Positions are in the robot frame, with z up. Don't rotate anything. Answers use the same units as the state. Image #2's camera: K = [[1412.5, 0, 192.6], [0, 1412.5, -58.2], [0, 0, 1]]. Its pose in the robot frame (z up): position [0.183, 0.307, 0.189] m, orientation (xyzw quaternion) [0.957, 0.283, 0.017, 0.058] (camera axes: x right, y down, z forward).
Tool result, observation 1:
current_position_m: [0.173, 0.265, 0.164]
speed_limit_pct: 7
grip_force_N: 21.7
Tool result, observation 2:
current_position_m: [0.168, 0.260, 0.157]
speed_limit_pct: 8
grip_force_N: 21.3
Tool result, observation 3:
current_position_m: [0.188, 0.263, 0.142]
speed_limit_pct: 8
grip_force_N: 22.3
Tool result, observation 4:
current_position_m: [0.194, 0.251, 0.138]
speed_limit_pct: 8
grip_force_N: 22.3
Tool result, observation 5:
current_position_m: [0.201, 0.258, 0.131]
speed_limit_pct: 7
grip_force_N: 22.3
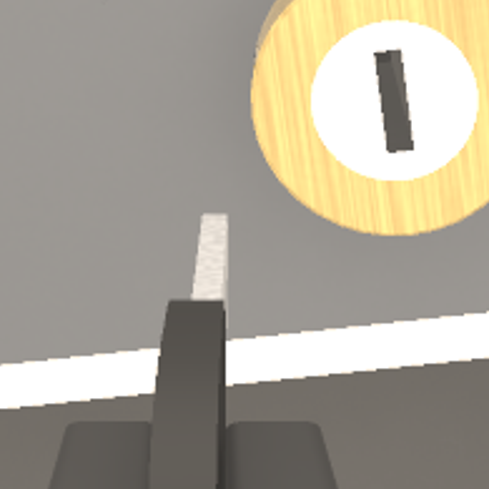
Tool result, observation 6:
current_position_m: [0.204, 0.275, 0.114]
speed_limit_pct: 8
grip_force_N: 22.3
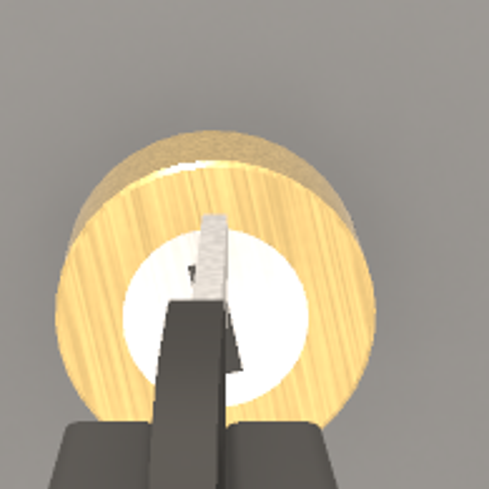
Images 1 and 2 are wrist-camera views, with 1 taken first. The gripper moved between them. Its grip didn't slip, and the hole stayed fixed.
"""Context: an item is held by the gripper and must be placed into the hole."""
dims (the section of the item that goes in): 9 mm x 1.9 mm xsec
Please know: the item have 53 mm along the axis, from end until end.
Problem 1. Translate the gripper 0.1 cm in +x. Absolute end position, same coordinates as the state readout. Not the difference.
[0.205, 0.275, 0.114]
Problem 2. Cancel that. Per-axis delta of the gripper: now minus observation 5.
[0.003, 0.017, -0.017]
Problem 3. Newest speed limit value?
8%
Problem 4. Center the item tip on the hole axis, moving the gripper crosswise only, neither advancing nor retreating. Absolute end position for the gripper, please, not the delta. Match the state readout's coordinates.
[0.207, 0.271, 0.114]
